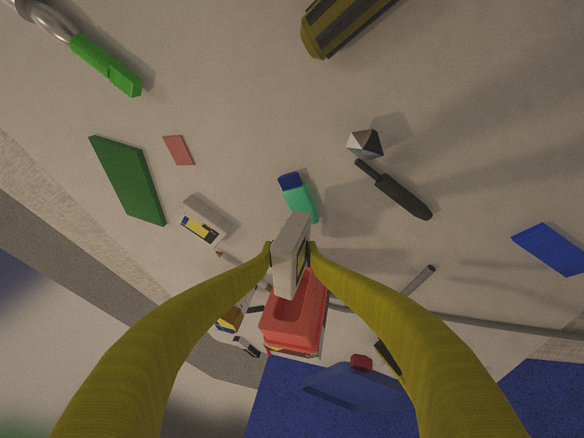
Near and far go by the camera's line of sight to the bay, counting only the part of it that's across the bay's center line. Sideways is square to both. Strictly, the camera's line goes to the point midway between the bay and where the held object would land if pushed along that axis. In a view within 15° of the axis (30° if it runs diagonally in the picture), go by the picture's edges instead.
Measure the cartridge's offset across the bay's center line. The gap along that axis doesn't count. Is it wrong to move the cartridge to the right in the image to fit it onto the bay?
Yes
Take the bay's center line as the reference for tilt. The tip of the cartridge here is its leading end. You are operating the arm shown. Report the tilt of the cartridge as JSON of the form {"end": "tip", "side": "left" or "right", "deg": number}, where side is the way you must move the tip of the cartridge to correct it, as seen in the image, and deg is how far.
{"end": "tip", "side": "right", "deg": 14}
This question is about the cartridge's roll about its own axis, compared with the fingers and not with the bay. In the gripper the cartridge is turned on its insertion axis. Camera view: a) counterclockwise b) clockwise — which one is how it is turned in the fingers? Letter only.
b
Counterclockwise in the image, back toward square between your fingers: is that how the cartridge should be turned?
Yes
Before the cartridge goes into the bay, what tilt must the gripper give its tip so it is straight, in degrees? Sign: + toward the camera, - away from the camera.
+8°
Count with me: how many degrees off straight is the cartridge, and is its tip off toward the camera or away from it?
8 degrees, away from the camera.
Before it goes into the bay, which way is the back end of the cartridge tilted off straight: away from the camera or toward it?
The back end is tilted 8° toward the camera.
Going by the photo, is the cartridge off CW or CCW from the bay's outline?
It's off 5° CW.
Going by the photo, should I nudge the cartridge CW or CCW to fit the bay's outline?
Nudge it 5° CCW.
